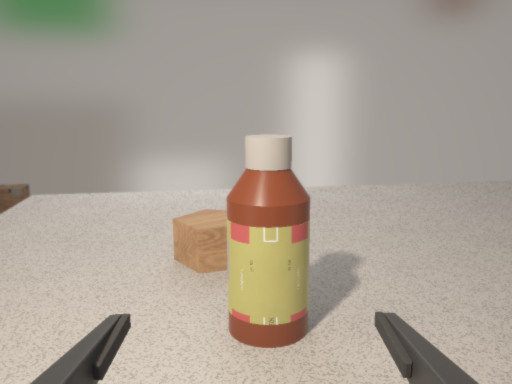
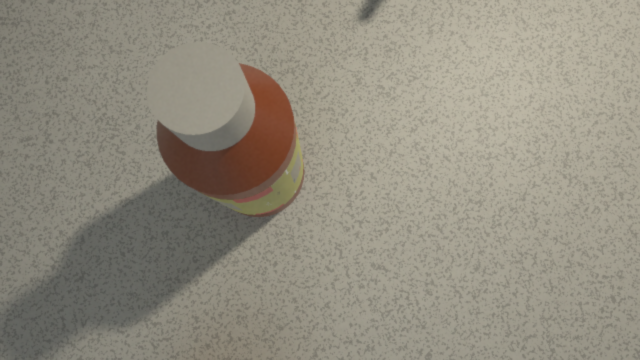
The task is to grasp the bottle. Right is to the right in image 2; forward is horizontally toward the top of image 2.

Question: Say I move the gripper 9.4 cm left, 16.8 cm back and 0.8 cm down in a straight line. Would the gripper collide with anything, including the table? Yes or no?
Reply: No
